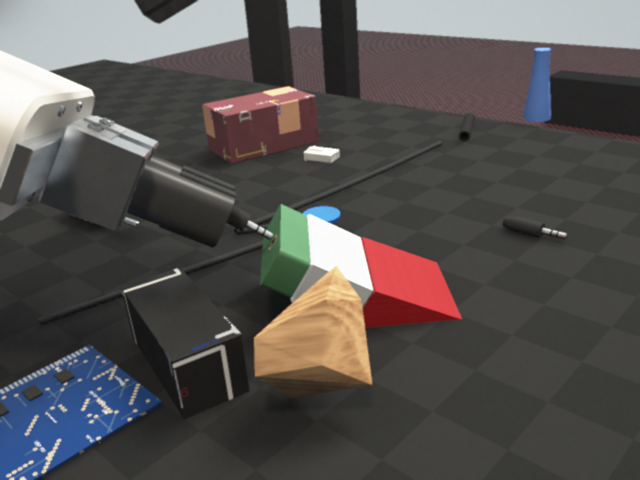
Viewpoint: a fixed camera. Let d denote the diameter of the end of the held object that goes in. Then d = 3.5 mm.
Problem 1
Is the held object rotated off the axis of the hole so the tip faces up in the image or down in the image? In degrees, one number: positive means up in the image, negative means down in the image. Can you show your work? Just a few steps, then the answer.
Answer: Tip at (271, 237)
20 mm back along its center line: (234, 216)
If it were straight, that would be at (232, 220)
The difference has a component of 3.8 px up in the image
At about 2.16 px/mm, that's 3.8 / 2.16 = 1.8 mm
Its rear end leans asin(1.8 / 20) = 5° that way, so its tip points down in the image
Final answer: -5

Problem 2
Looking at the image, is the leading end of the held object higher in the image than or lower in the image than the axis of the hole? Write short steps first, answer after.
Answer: Tip at (271, 237), hole at (273, 241)
Gap along the axis ≈ 1.3 mm
Pushed straight in, it lands at (274, 238)
Its miss has a component of 3.2 px up in the image
Scale that way ≈ 2.13 px/mm
Offset = 3.2 / 2.13 = 1.5 mm
Final answer: higher

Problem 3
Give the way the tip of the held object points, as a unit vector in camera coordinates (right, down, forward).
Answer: [0.84, 0.48, 0.26]
